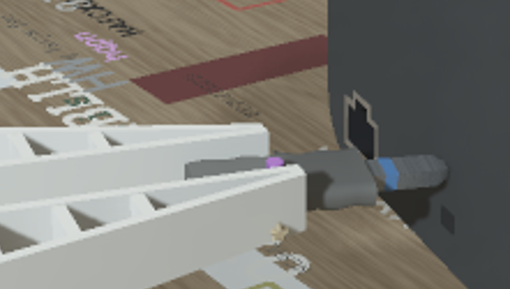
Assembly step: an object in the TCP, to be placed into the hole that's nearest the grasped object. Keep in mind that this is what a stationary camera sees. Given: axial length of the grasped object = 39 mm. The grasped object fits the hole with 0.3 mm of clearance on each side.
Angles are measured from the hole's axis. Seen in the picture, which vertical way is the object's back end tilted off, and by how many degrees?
Up, 4°
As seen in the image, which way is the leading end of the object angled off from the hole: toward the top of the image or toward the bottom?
bottom
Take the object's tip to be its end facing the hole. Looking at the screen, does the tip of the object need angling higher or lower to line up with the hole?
Higher
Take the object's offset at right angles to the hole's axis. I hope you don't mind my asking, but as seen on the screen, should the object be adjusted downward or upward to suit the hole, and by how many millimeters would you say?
Downward, 7.8 mm
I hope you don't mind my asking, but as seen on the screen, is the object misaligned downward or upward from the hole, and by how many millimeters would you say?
Upward, 7.8 mm
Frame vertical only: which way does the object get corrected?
Toward the bottom
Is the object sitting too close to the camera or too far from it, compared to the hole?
Too close
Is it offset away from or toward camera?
Toward
